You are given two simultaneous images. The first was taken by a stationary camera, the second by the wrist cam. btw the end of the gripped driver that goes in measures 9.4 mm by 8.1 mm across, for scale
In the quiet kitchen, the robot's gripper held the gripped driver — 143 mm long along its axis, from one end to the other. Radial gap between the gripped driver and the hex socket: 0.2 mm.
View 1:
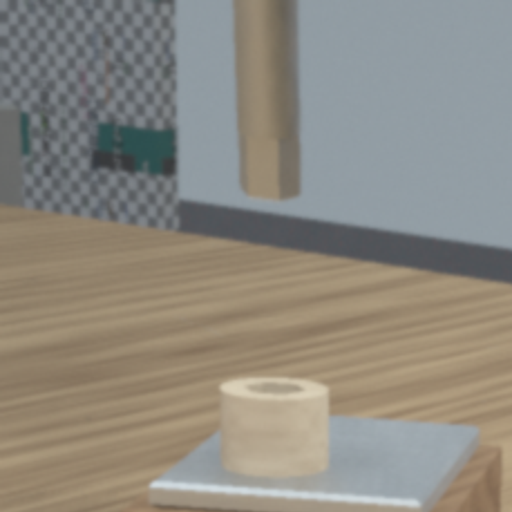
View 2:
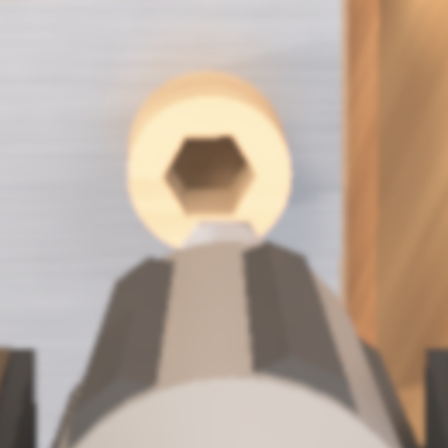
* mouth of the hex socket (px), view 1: (274, 388)
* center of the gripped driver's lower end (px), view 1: (270, 194)
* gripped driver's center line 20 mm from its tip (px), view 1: (267, 64)
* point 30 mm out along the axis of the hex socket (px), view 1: (273, 196)
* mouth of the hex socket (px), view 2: (209, 175)
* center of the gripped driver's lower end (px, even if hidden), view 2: (224, 263)
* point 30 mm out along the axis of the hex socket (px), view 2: (216, 254)
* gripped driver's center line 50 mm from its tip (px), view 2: (225, 329)
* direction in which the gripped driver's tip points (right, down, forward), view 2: [0.00, -0.17, 0.99]
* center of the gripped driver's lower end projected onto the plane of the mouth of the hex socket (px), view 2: (216, 184)
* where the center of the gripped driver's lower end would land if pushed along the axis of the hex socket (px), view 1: (271, 386)
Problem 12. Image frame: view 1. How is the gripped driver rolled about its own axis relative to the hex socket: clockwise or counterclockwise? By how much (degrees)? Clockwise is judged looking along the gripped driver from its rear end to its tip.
clockwise, 1°
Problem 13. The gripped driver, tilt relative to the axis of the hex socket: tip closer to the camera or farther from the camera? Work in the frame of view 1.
farther
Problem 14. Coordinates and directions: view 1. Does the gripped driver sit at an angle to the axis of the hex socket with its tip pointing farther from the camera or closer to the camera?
farther
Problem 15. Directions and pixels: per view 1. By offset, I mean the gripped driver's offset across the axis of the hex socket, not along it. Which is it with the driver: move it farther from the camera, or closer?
Move it closer to the camera, 1.0 mm.
